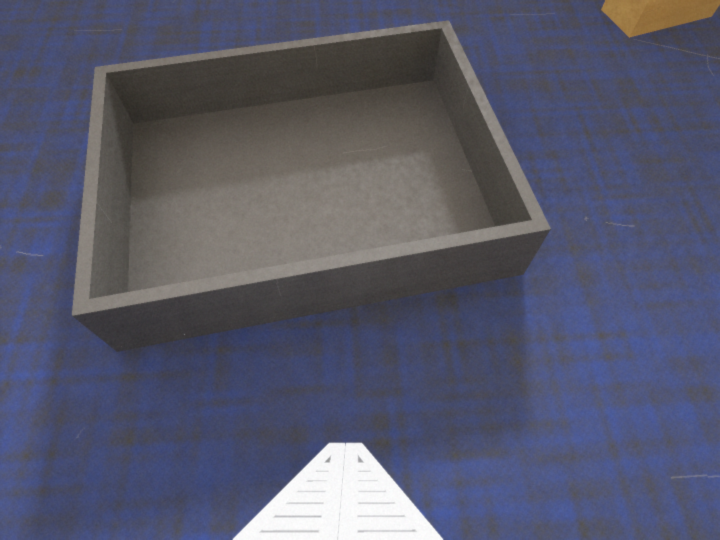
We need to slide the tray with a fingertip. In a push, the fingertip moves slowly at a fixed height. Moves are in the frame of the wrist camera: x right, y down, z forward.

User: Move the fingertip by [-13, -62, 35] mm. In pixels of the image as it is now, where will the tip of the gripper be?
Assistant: [307, 227]

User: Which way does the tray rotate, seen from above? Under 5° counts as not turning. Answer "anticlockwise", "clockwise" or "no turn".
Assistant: no turn
